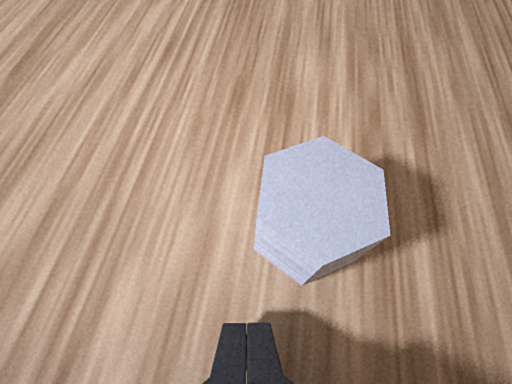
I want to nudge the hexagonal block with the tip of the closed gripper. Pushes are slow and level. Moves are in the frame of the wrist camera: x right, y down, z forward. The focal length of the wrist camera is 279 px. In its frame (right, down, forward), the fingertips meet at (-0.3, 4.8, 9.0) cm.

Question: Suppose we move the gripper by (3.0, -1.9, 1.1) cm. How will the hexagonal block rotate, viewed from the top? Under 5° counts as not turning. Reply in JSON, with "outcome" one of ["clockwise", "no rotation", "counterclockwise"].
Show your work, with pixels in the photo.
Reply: The push goes from (246, 340) to (331, 270).
In the photo, it goes mostly right.
The center of mass is at (312, 213). Projected to the push's height, it's at (306, 223).
The push's line passes below the center of mass.
Pushing right, below the center of mass, turns it counterclockwise.
Answer: {"outcome": "counterclockwise"}
